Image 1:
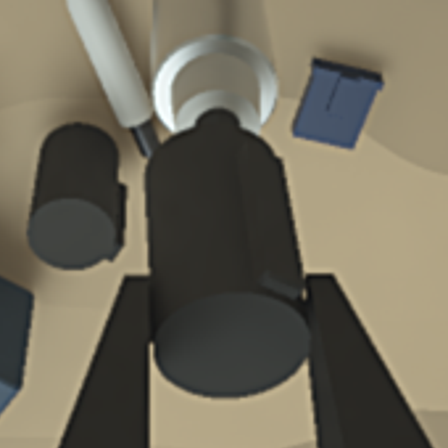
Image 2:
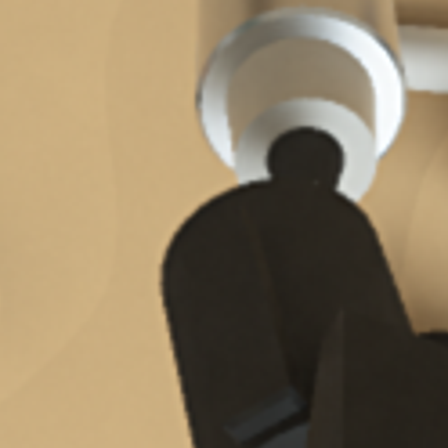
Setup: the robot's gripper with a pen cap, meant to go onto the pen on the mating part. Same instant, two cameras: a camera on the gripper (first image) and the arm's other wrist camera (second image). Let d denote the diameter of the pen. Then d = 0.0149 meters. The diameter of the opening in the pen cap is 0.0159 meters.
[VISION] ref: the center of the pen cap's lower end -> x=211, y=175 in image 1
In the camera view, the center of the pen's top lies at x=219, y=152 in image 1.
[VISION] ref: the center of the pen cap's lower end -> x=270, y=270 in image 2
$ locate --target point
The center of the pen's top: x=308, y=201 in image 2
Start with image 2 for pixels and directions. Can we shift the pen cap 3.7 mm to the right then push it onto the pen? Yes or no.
No. Tilt the pen cap's back end 7.9 deg to the left, pivoting on its leading end. Then make that move, and push it straight on.
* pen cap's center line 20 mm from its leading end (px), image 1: x=223, y=276
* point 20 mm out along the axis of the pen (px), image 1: x=224, y=230
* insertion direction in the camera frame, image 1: [0.02, -0.55, 0.83]
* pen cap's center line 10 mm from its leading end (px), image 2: x=290, y=339
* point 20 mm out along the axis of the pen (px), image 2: x=318, y=329
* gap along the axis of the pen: 11.5 mm
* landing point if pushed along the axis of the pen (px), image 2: x=267, y=200
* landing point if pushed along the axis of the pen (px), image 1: x=209, y=133

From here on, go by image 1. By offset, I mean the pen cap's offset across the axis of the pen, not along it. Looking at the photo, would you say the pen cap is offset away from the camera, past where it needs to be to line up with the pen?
No

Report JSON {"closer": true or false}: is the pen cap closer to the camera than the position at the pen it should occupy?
{"closer": true}
